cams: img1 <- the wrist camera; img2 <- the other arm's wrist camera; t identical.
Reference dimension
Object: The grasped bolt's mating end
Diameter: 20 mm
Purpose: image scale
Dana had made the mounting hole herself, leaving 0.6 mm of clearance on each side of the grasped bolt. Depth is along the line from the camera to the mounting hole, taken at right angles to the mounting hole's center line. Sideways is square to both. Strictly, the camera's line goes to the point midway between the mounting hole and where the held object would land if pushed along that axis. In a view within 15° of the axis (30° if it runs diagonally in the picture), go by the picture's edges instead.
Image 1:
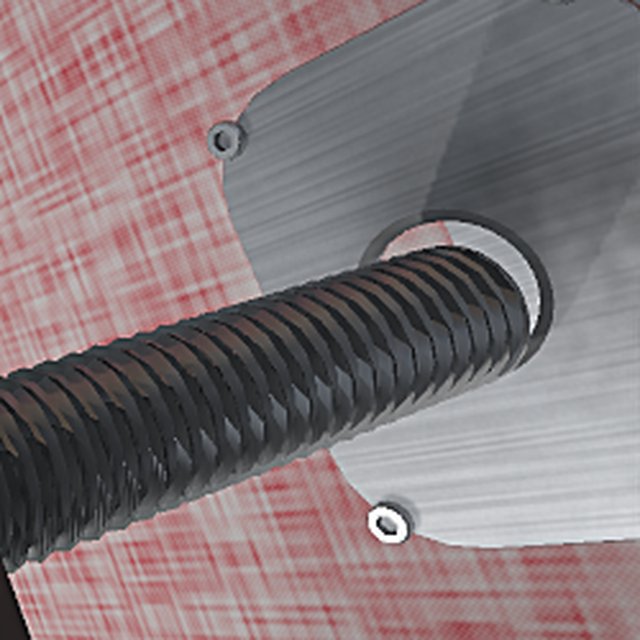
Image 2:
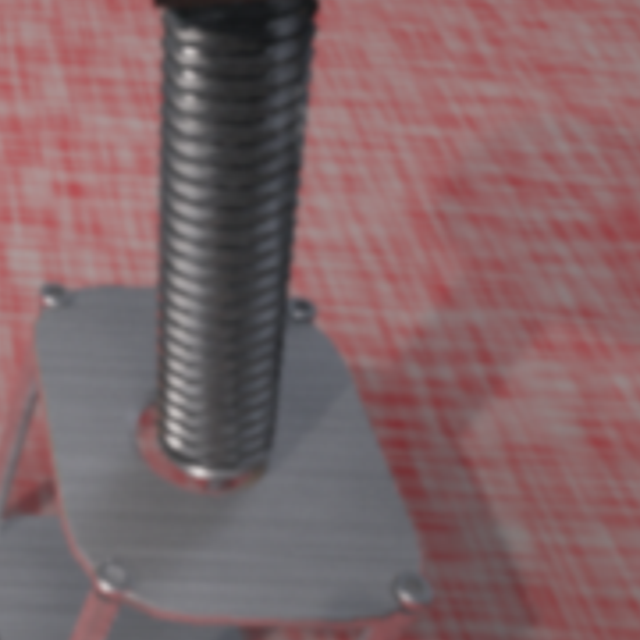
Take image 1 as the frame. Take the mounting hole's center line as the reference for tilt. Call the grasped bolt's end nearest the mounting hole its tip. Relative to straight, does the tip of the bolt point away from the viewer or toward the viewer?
toward
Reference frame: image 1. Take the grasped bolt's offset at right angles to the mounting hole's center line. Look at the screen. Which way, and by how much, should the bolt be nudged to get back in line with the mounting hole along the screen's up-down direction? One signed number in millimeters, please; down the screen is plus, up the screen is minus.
-3 mm
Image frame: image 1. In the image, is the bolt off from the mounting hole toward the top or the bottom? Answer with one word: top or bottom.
bottom
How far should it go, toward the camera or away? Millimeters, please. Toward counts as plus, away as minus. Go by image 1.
-1 mm
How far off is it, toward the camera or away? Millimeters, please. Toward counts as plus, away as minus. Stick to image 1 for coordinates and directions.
+1 mm
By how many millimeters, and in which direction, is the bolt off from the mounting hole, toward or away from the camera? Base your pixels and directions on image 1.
1 mm toward the camera
